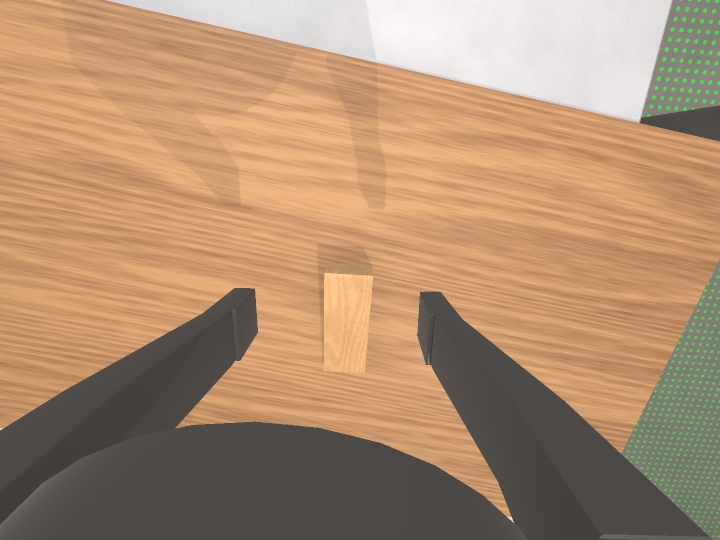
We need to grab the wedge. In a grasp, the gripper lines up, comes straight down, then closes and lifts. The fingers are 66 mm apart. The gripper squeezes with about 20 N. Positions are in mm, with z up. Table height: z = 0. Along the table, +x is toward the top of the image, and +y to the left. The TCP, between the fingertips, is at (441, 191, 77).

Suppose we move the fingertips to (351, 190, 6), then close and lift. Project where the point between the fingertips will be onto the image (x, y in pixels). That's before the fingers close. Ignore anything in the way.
(349, 396)

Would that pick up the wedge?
No.
